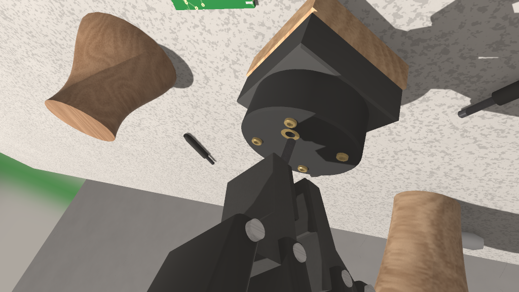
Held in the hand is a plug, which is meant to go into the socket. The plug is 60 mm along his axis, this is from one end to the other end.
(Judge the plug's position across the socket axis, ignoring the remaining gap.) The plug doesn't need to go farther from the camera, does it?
Yes, it does.
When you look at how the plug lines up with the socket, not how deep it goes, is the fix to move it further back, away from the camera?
Yes
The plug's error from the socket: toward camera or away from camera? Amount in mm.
Toward camera, 2 mm.
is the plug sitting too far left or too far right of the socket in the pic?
too far right
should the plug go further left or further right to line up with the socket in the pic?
further left
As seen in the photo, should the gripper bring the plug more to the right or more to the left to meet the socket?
It should bring it more to the left.
